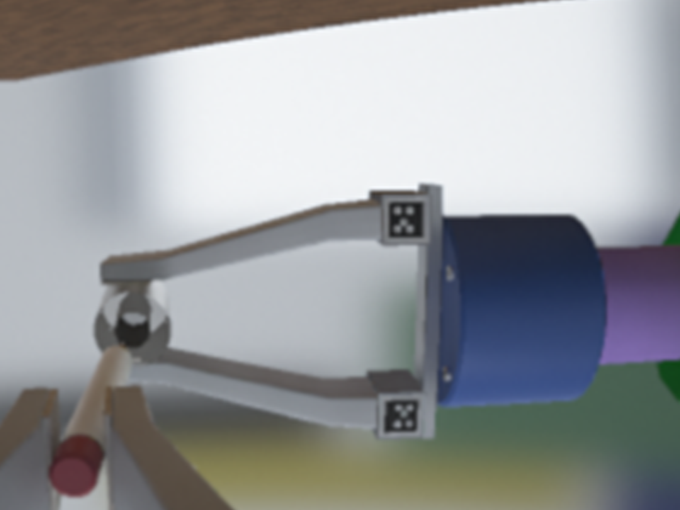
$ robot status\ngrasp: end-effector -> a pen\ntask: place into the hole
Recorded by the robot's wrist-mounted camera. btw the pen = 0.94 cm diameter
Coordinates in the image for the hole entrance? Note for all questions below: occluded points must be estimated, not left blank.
x=132, y=330

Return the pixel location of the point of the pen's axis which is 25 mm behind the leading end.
x=115, y=363

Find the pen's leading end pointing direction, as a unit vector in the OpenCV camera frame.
[0.06, -0.09, 0.99]

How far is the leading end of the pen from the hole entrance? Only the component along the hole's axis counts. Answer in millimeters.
Hard to tell from nearly end-on: probably 0 to 21 mm. A side view would help.

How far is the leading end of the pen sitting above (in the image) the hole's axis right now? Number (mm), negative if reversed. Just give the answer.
-2.9

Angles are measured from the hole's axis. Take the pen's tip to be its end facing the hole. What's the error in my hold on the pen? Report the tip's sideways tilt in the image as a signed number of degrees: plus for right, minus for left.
2°

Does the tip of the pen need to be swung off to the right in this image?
No.

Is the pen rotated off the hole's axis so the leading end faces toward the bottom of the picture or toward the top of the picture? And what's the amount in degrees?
2 deg down

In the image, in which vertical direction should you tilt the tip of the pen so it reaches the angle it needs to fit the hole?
Up

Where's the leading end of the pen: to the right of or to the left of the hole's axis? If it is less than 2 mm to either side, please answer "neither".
Left
